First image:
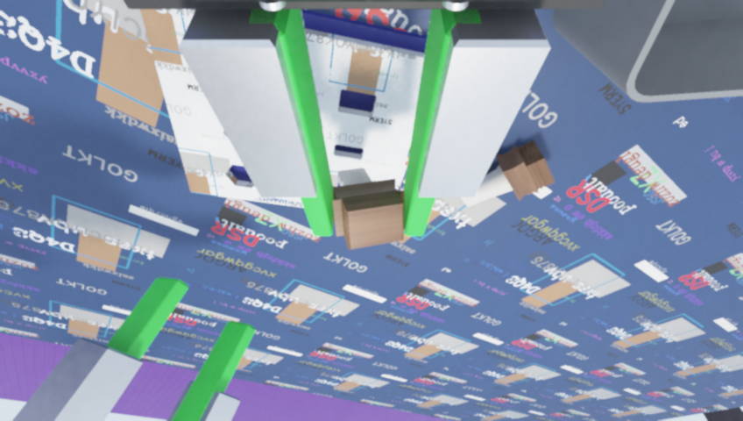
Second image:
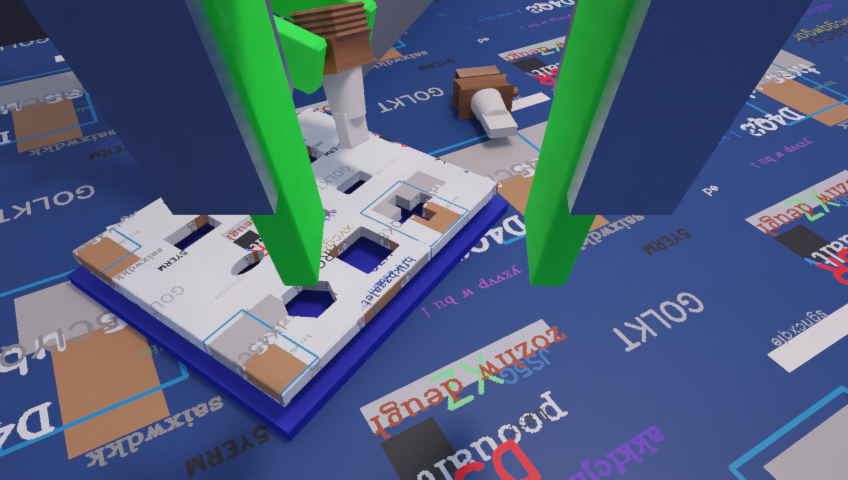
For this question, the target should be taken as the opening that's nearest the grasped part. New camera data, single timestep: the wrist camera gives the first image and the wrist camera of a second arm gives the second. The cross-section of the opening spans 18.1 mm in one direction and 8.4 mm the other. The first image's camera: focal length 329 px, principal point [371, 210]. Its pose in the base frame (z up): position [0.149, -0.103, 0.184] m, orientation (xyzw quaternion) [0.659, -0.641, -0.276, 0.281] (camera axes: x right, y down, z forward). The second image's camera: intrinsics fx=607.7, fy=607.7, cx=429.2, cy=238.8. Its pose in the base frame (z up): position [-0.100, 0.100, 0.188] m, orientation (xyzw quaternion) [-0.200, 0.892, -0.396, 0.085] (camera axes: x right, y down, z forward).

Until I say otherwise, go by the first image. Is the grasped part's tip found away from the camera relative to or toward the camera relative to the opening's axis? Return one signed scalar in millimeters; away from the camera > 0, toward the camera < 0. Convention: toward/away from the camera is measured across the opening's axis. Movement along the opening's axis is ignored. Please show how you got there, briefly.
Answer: The first image: tip at [351, 173], opening at [348, 152]
The second image: tip at [355, 144], opening at [354, 181]
Let g be the gap along the axis, d the offset away from the first image's camera, and s the offset to the right in the first image
s ≈ 2.5 mm
In the first image it looks 12.0 mm out along the axis: 0.6 g + 0.8 d - 0.01 s = 12.0
In the second image it looks 16.5 mm out along the axis: 0.8 g - 0.37 d + 0.47 s = 16.5
Solving: g = 19.4 mm, d = 0.5 mm
Answer: 0.5
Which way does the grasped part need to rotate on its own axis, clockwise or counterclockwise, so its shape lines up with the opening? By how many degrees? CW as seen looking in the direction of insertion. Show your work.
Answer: Across its tip, its midline runs from [338, 175] to [363, 172]
Matched to the opening, that would run from [338, 173] to [363, 174]
So it's rolled about 11° counterclockwise
Answer: clockwise, 11 degrees
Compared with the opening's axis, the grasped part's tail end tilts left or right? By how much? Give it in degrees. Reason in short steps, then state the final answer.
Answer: Tip at [351, 173]
50 mm back along its center line: [371, 217]
If it were straight, that would be at [346, 242]
The difference has a component of 22.9 px right
At about 2.17 px/mm, that's 22.9 / 2.17 = 10.6 mm
Its tail end leans asin(10.6 / 50) = 12° that way, so its tip points left
Answer: right, 12 degrees
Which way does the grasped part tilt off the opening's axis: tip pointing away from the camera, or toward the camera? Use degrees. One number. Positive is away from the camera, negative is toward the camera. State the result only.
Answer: 18
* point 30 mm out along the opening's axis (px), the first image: [345, 185]
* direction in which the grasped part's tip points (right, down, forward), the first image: [-0.24, -0.48, 0.84]
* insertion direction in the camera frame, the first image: [0.00, -0.72, 0.69]
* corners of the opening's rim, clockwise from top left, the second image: [334, 188], [359, 169], [373, 175], [348, 194]
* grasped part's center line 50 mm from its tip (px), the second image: [331, 27]
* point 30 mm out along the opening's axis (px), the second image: [349, 125]
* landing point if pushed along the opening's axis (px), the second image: [358, 179]
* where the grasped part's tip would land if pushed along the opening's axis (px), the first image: [352, 153]
